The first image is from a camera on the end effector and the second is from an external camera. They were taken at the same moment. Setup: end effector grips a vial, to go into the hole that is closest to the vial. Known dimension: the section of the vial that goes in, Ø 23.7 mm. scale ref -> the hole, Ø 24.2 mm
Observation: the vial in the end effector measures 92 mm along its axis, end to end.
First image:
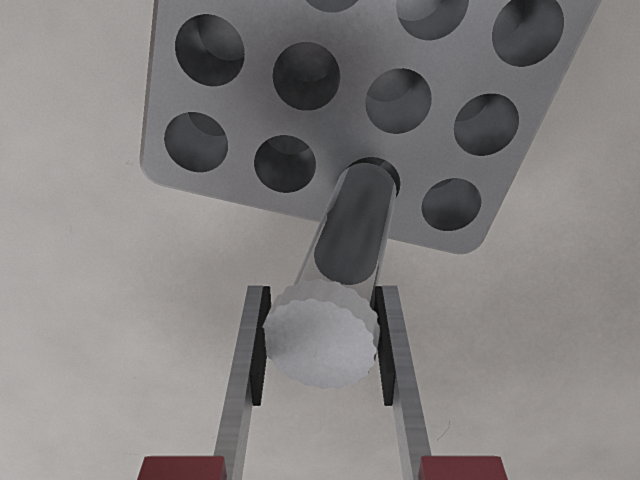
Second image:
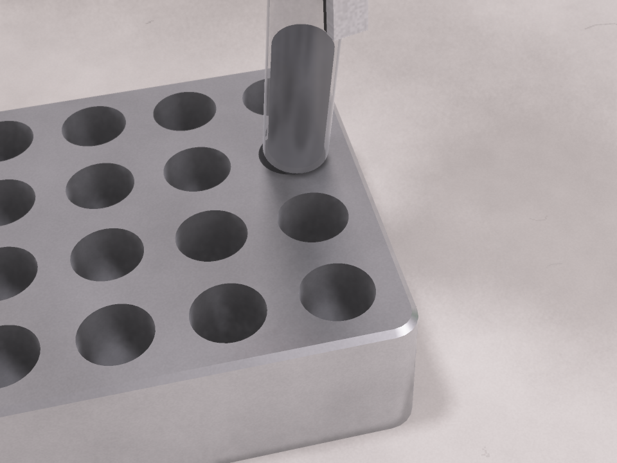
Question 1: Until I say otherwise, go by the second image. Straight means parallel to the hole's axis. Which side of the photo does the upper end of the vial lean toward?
The right.

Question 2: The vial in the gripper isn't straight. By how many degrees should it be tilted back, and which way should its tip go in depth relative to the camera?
11°, tip toward the camera

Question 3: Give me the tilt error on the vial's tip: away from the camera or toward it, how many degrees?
Away from the camera, 11°

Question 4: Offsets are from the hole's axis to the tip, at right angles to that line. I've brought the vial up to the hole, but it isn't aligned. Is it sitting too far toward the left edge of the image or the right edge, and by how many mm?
The right edge, 1.4 mm

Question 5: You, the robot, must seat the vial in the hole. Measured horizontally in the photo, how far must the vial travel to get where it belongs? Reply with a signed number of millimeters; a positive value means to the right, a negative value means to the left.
-1.4 mm

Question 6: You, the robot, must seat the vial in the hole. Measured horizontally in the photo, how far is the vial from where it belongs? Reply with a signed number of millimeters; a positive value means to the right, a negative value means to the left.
+1.4 mm

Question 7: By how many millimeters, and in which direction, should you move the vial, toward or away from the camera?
1.0 mm away from the camera
